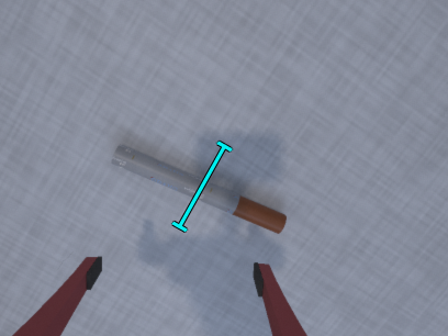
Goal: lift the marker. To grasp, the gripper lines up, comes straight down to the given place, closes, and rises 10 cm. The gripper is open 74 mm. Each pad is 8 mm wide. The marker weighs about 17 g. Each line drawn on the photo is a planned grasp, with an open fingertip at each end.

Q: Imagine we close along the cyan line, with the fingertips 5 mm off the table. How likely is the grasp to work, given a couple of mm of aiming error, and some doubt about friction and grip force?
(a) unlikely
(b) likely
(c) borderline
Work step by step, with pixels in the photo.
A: Open fingertips: [179, 226] and [224, 146]
Way in: clear.
The fingers overlap it by 11 mm from their tips.
Width at the pads: 16 mm
Once gripped, the pads press on it head-on.
Weight: about 17 g
Center of mass: [200, 189], 0 mm horizontally from the middle of where it's gripped
The pads can hold that.
Answer: b
